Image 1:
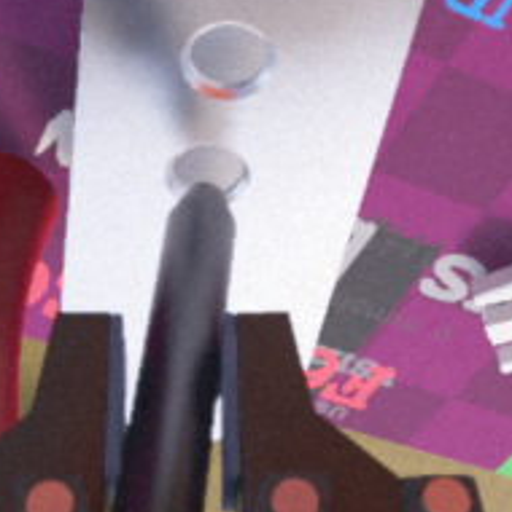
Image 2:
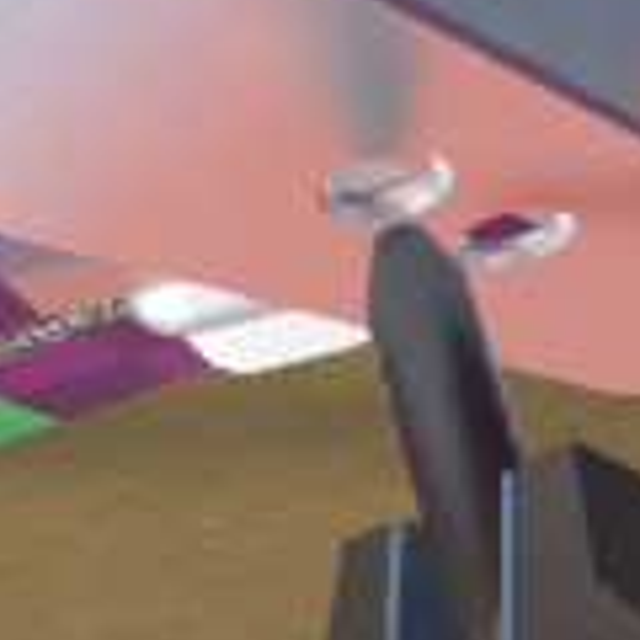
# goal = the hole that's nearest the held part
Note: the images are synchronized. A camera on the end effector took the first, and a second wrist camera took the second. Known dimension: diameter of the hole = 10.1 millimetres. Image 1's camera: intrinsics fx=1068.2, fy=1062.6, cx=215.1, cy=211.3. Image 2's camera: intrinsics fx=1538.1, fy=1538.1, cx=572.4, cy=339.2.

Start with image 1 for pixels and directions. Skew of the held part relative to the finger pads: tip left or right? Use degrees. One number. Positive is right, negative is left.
7
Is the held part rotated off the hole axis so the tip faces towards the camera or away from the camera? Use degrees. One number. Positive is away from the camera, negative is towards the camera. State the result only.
0
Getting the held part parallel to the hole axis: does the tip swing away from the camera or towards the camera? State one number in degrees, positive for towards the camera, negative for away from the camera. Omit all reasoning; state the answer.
0
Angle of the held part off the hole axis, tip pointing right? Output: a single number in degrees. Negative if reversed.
5
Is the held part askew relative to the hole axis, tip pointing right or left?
right
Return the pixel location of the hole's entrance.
(207, 176)
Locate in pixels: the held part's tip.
(205, 196)
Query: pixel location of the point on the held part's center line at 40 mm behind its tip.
(169, 437)
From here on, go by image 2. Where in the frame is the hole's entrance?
(384, 189)
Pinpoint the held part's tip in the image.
(401, 238)
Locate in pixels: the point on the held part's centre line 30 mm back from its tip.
(492, 555)
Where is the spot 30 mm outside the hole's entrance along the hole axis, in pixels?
(454, 510)
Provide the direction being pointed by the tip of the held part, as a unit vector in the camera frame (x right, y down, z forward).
[-0.29, -0.87, 0.40]
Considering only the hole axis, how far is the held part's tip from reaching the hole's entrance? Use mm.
4.9 mm
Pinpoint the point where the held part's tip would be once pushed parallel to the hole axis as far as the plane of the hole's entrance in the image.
(390, 190)
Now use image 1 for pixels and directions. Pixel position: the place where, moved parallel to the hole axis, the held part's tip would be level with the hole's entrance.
(206, 173)
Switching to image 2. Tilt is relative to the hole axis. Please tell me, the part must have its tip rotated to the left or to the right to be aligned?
To the right.
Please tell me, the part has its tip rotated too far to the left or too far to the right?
Too far to the left.
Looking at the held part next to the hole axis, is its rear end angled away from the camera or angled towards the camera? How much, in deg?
towards, 4°
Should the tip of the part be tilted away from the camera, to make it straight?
No
